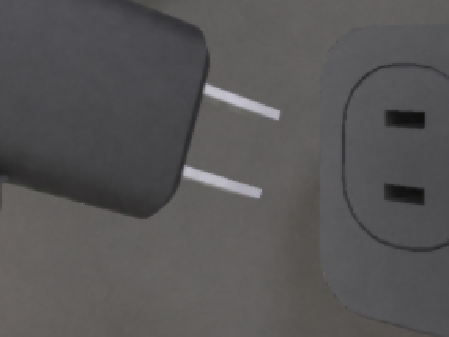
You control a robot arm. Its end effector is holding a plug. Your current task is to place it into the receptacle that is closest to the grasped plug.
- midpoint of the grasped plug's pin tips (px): (259, 153)
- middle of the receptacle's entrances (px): (404, 156)
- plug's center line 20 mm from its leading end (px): (156, 119)
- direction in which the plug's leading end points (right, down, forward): [0.85, 0.30, 0.44]
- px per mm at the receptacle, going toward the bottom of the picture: 6.0
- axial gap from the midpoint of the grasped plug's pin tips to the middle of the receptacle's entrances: 25.0 mm
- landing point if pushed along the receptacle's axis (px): (353, 144)
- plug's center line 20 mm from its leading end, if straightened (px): (168, 163)
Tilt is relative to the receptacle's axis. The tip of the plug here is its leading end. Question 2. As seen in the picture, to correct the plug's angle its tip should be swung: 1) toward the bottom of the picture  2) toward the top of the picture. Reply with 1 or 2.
2
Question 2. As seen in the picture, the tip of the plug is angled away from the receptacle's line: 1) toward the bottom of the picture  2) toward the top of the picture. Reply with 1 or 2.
1
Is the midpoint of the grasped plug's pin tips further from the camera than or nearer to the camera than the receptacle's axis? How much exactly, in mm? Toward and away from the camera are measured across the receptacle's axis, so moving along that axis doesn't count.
9.8 mm further
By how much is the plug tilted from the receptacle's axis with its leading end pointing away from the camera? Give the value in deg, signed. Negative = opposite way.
-10
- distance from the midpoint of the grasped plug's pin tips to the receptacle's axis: 10.3 mm
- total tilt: 22°
